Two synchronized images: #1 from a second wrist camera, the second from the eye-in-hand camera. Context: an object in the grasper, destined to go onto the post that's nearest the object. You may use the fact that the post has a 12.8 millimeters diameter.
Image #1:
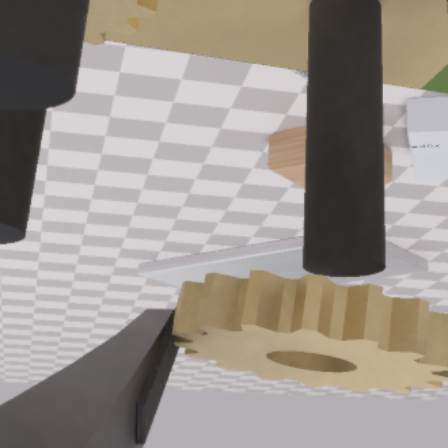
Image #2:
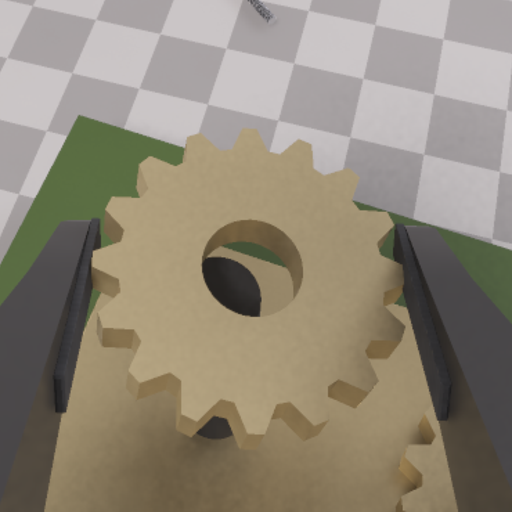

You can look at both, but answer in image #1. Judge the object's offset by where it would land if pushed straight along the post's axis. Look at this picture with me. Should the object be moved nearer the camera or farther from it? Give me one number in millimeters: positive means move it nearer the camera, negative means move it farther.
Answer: -1.3 mm
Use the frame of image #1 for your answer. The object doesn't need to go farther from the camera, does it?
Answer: Yes, it does.
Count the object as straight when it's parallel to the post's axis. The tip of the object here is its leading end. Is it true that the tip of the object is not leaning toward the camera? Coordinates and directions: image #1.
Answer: Yes
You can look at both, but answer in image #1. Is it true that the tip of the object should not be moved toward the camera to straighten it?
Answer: No
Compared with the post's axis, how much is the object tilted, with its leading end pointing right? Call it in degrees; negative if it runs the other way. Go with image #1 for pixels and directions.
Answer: 6.7
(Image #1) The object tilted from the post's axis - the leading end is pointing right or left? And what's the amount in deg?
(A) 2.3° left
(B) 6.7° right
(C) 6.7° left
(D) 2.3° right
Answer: B
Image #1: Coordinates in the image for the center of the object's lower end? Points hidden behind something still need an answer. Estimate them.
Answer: [318, 312]
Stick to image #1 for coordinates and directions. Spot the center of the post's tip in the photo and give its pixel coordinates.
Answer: [344, 267]
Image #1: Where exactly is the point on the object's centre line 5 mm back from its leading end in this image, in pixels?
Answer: [313, 347]
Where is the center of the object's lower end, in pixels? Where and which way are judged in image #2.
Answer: [245, 287]
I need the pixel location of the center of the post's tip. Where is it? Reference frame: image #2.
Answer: [216, 298]
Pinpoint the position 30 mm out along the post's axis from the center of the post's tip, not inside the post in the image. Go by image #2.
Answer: [216, 196]
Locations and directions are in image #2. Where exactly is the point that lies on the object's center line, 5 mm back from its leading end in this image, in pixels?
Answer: [250, 272]
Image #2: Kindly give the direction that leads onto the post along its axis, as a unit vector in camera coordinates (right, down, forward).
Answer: [0.01, 0.62, 0.78]
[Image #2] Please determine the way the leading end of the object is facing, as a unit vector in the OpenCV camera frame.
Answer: [-0.11, 0.60, 0.79]
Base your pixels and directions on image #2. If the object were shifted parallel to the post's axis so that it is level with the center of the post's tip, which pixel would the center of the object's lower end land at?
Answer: [243, 307]
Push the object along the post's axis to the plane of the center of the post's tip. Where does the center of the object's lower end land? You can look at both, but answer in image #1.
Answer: [318, 264]
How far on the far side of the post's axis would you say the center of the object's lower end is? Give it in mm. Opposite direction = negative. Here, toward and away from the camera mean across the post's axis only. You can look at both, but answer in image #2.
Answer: -1.2
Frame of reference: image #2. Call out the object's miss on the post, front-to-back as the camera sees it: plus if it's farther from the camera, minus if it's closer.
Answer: -1.2 mm
